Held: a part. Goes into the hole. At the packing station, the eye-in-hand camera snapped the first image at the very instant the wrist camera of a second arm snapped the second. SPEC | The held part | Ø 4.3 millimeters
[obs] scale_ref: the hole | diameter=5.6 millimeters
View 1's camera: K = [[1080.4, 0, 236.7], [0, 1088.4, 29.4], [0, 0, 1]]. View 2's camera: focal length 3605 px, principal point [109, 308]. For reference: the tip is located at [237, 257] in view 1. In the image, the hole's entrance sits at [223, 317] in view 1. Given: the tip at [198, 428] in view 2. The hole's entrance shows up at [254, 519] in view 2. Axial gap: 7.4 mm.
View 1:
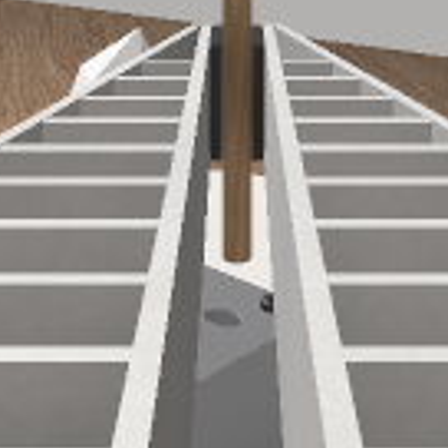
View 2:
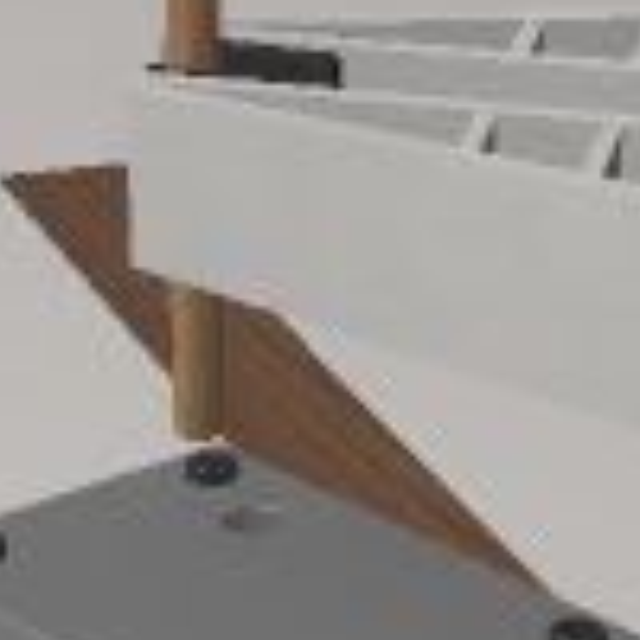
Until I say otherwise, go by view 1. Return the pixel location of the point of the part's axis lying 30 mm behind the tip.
[237, 63]
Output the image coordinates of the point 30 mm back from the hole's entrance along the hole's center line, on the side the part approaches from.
[257, 121]
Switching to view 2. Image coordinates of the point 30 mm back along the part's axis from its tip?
[194, 113]
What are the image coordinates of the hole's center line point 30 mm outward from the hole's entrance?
[255, 184]
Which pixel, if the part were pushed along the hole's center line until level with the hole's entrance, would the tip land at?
[198, 508]
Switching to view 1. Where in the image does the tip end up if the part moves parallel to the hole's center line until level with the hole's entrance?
[229, 304]
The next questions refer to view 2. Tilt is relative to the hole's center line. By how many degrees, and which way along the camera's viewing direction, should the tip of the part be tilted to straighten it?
10° toward the camera
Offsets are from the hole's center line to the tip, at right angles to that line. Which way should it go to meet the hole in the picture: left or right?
Right
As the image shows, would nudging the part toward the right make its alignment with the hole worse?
No
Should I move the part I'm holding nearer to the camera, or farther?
I should move it nearer.
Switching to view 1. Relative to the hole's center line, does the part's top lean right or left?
Left
